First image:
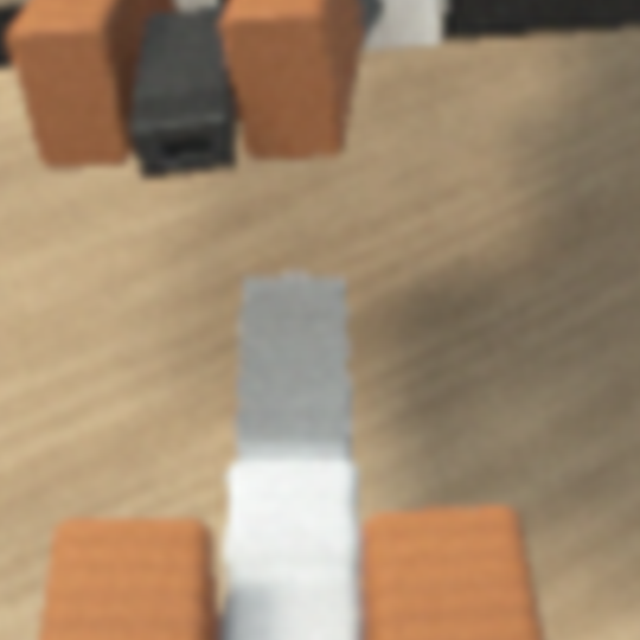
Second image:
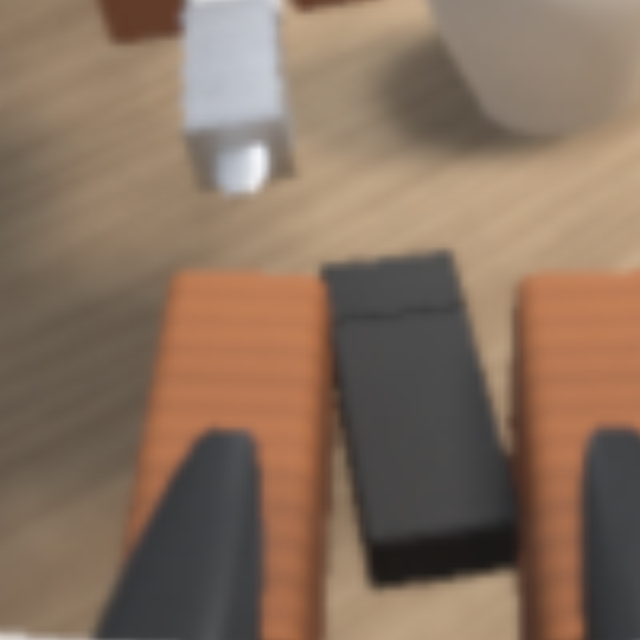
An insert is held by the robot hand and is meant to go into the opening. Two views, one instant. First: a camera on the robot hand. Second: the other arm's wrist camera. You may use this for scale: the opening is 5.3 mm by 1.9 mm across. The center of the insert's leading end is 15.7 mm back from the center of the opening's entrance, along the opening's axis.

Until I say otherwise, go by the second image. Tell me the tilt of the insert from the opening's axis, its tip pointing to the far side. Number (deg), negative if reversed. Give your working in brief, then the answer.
Tip at (242, 193)
20 mm back along its center line: (235, 48)
If it were straight, that would be at (228, 46)
The difference has a component of 2.9 px to the far side
At about 8.73 px/mm, that's 2.9 / 8.73 = 0.3 mm
Its back end leans asin(0.3 / 20) = 1° that way, so its tip points to the near side
=> -1

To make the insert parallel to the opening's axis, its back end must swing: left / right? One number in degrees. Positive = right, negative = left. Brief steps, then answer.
Tip at (242, 193)
20 mm back along its center line: (235, 48)
If it were straight, that would be at (228, 46)
The difference has a component of 6.7 px right
At about 10.9 px/mm, that's 6.7 / 10.9 = 0.6 mm
Its back end leans asin(0.6 / 20) = 2° that way, so its tip points left
=> -2

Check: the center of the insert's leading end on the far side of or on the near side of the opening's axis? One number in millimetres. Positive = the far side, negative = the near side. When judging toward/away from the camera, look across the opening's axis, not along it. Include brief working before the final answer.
The second image: tip at (242, 193), opening at (386, 281)
The first image: tip at (295, 275), opening at (183, 150)
Let g be the gap along the axis, d the offset away from the second image's camera, and s the offset to the right in the second image
s ≈ -9.7 mm
In the second image it looks 9.2 mm out along the axis: 0.73 g - 0.68 d - 0.04 s = 9.2
In the first image it looks 9.9 mm out along the axis: 0.53 g + 0.84 d + 0.16 s = 9.9
Solving: g = 15.6 mm, d = 3.8 mm
=> 3.8

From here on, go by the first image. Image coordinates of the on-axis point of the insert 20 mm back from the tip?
(294, 439)

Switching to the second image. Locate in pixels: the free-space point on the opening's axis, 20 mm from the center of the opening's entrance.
(350, 107)

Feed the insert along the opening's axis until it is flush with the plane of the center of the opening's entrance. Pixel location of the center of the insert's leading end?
(257, 336)

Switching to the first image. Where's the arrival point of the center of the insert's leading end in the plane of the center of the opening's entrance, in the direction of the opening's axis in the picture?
(290, 176)

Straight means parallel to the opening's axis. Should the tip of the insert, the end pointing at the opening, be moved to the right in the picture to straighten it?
No

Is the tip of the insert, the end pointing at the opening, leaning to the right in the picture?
Yes
